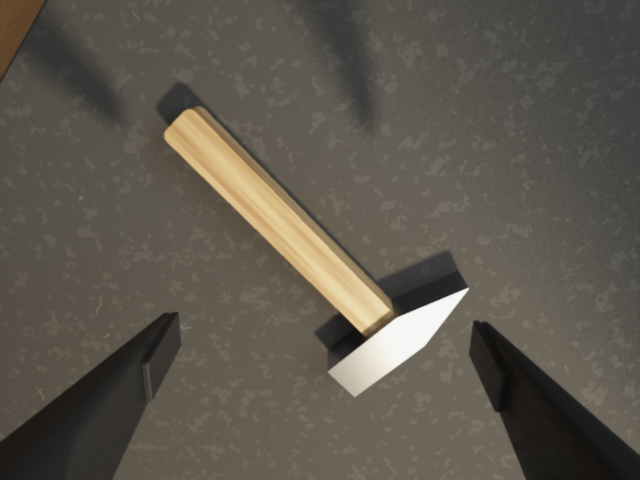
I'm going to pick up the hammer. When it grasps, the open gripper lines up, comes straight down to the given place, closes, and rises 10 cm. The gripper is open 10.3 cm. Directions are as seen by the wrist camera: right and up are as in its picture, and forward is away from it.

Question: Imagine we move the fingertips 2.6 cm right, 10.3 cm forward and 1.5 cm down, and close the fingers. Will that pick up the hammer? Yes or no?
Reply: Yes

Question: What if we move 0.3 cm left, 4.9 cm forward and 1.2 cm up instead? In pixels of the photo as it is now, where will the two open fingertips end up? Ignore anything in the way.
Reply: (204, 282) and (432, 289)

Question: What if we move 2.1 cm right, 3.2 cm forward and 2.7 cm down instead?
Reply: (251, 379) and (497, 387)
